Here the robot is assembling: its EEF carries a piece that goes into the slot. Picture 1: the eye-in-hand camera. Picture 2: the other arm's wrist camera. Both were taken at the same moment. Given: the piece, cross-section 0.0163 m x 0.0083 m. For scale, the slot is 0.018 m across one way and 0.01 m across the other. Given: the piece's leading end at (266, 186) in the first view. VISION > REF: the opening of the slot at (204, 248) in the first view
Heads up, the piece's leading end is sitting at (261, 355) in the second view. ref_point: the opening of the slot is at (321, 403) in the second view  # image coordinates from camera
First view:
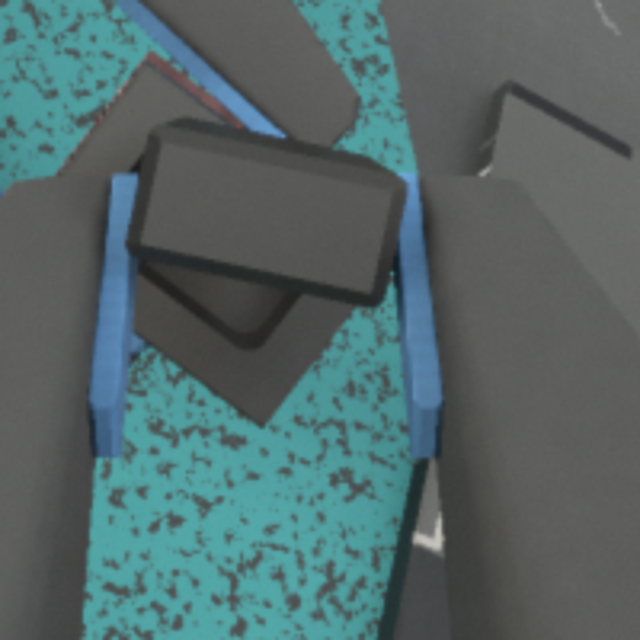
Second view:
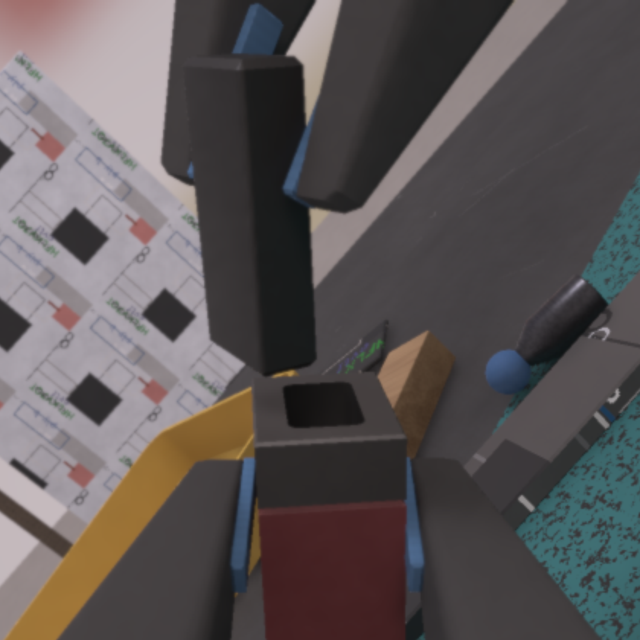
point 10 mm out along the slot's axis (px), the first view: (205, 266)
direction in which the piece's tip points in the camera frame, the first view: [0.02, 0.00, 1.00]
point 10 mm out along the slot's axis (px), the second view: (319, 331)
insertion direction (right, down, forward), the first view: [-0.03, -0.06, 1.00]
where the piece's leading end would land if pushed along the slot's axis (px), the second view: (264, 405)

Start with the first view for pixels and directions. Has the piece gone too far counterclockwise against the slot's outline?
Yes
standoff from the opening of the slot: 0.71 cm

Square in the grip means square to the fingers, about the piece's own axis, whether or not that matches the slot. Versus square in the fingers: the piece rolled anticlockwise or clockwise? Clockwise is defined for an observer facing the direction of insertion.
clockwise
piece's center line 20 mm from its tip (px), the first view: (266, 201)

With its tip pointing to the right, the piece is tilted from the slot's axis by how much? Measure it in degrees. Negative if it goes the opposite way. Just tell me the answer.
2.6

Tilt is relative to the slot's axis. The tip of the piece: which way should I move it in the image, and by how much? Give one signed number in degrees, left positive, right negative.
2.6°
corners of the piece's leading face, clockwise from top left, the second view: (217, 345), (259, 336), (310, 366), (264, 377)
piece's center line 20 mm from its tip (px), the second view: (250, 202)
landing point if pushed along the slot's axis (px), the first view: (262, 176)
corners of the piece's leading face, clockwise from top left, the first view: (186, 127), (362, 165), (345, 244), (169, 206)

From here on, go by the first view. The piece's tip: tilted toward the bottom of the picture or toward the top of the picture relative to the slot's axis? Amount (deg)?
3.3° down

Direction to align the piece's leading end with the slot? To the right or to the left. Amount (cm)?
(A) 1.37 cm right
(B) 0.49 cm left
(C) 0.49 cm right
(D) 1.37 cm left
B

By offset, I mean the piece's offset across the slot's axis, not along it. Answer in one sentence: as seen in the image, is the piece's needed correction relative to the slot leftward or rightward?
Its needed correction is leftward.

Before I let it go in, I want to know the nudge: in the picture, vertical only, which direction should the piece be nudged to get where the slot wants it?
Down

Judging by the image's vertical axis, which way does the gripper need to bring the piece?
Down
